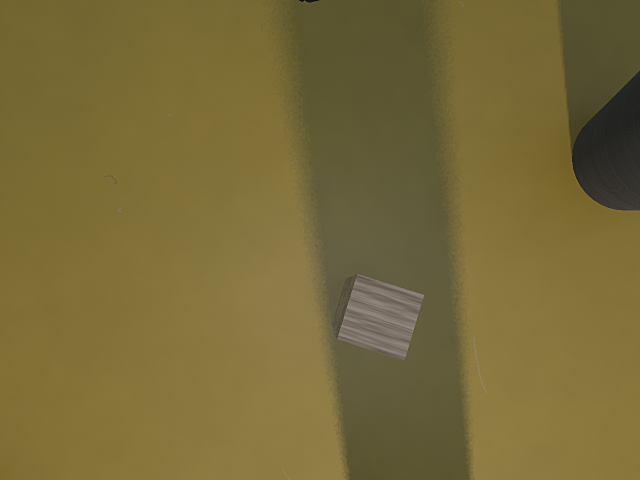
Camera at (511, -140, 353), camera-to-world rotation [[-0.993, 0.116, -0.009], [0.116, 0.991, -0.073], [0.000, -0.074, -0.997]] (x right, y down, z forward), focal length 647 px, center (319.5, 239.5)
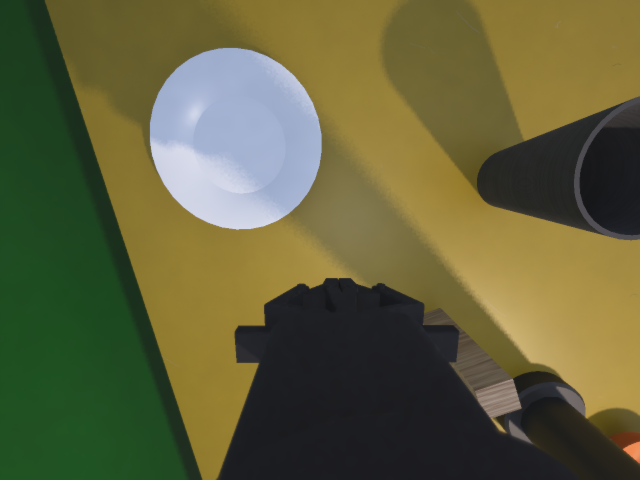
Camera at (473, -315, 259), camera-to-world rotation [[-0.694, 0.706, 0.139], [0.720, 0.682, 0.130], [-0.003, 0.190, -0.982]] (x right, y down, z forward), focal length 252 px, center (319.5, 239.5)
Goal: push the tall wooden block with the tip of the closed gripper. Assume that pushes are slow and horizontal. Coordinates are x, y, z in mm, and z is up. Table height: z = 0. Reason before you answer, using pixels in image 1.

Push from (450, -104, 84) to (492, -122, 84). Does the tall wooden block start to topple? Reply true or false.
Center of mass: (369, 311)
Path: (479, 359) to (371, 325)
The push is 84 mm up, and the edge of the base is 14 mm past the center of mass.
Tipping takes table friction over about 0.2, and most tables have more.
Answer: true
